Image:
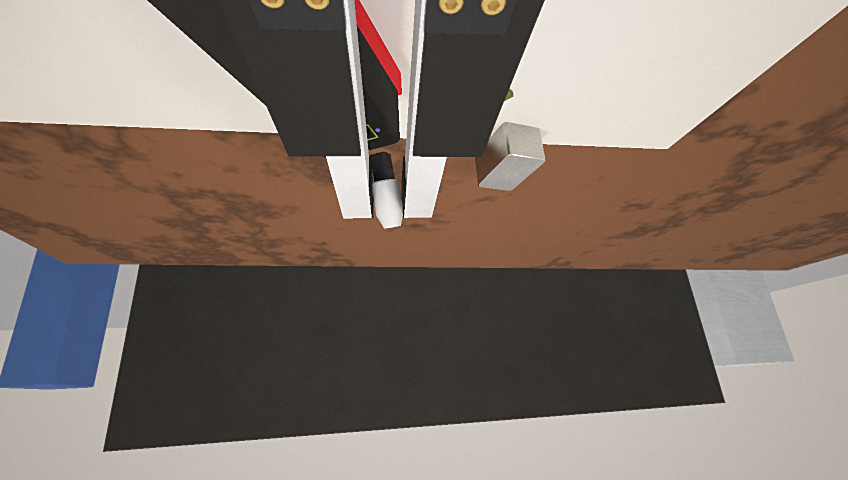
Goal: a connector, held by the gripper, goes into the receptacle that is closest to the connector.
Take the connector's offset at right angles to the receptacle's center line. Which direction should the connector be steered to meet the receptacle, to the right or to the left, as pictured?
It should be steered to the left.
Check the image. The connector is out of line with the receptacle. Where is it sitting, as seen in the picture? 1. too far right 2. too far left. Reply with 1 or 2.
1
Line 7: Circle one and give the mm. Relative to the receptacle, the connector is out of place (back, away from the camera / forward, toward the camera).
Back, away from the camera, 2.6 mm
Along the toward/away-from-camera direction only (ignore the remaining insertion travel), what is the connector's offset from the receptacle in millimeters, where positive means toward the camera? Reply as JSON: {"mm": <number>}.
{"mm": -2.6}
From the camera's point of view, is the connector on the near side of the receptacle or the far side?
The far side.
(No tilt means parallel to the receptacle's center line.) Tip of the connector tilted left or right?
Left
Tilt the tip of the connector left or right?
Right
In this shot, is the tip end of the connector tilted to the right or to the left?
It's tilted to the left.
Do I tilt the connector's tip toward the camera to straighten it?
No.
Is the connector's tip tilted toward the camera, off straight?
Yes.
